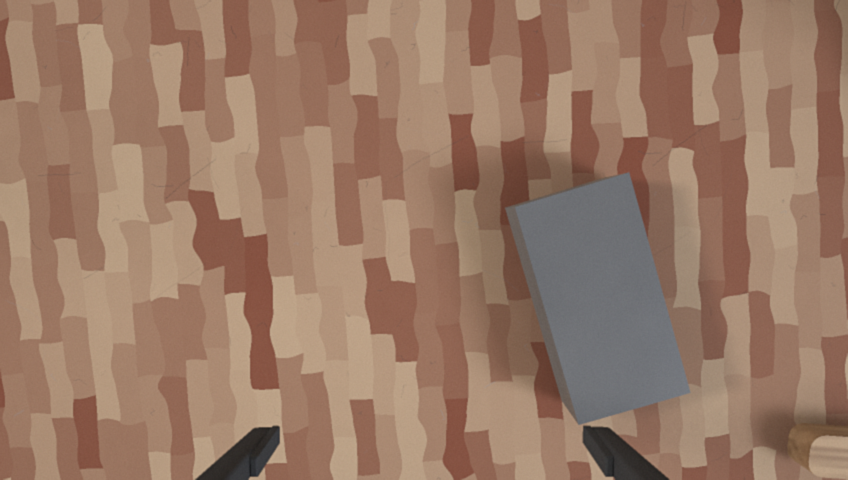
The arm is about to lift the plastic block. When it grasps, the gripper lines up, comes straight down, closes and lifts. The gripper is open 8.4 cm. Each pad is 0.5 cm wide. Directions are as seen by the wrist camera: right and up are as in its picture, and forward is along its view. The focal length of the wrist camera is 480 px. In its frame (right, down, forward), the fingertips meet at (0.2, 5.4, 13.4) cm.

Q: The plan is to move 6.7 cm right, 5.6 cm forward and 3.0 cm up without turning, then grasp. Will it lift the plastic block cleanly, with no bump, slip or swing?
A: Yes
